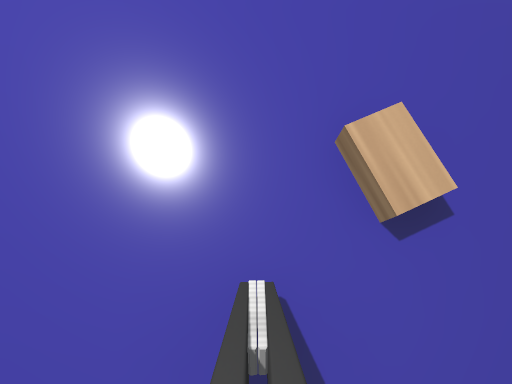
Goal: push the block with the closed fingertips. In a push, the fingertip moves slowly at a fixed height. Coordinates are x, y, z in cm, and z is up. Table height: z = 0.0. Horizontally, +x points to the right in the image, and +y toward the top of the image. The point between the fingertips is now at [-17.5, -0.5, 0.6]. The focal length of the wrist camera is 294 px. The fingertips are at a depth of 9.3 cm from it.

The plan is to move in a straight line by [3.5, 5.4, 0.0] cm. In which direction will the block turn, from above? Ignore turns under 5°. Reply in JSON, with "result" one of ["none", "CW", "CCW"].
{"result": "CW"}
